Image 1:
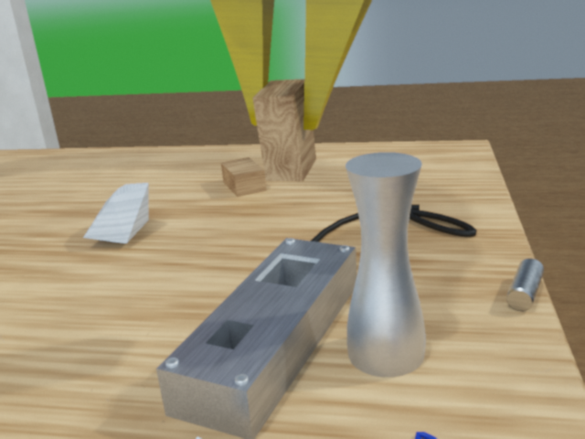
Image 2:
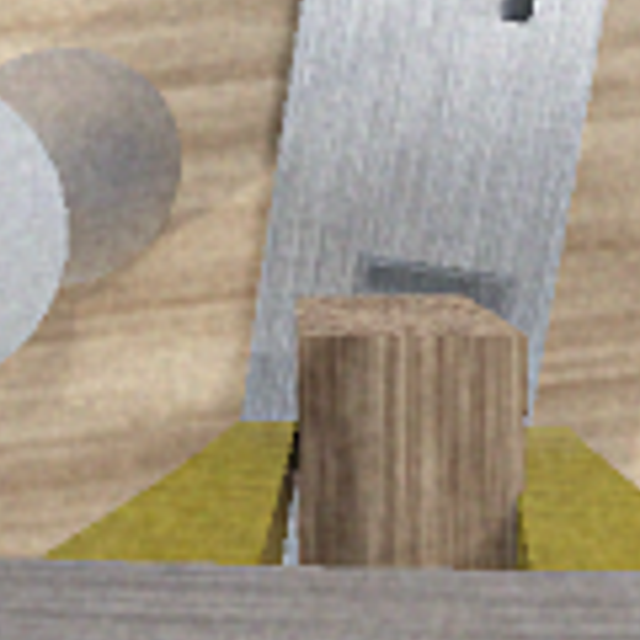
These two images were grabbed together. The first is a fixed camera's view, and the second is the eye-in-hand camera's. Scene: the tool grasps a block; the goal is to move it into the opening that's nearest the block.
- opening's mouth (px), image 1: [288, 269]
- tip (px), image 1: [291, 169]
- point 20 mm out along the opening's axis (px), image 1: [285, 239]
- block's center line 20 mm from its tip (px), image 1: [287, 134]
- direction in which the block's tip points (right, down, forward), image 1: [0.12, 0.88, 0.47]
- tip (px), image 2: [379, 414]
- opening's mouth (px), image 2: [422, 368]
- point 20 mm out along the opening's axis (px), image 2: [431, 395]
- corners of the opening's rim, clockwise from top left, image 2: [368, 265], [506, 286], [475, 467], [340, 449]
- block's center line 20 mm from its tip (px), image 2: [392, 443]
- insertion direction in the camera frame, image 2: [-0.09, -0.25, 0.96]
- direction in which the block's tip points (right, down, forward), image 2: [-0.11, -0.17, 0.98]
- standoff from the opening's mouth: 66.5 mm
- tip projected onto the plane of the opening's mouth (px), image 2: [363, 317]
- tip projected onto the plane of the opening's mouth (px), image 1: [300, 277]
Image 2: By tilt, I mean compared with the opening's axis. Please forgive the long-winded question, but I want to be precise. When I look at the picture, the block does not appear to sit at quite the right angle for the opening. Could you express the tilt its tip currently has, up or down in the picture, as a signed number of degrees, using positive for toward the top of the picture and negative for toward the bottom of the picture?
-5°
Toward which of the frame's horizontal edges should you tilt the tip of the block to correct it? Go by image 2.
Toward the top edge
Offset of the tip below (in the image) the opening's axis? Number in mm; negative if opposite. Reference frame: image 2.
-8.9
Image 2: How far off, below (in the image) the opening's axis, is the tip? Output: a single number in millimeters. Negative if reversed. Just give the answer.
-8.9
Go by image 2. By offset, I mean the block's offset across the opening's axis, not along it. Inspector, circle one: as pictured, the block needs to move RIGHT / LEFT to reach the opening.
Right
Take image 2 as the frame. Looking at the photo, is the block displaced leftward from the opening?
Yes
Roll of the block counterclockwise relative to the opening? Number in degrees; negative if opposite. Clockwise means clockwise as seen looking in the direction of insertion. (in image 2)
8
